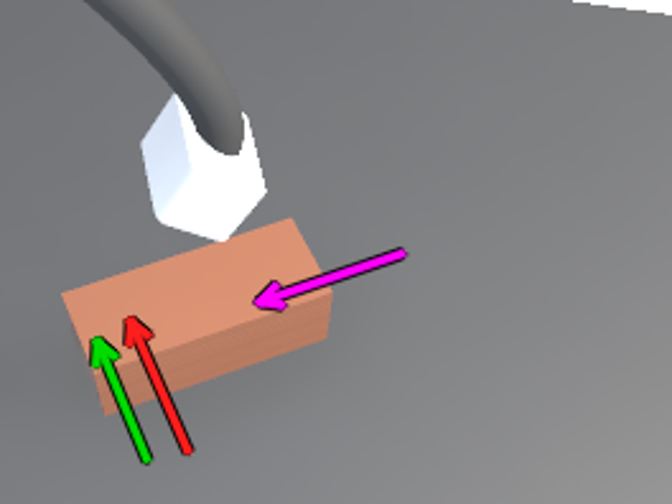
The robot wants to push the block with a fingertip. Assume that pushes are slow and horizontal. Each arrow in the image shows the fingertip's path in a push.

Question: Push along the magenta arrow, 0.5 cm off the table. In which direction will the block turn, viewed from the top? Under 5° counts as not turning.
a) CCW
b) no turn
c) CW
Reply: b
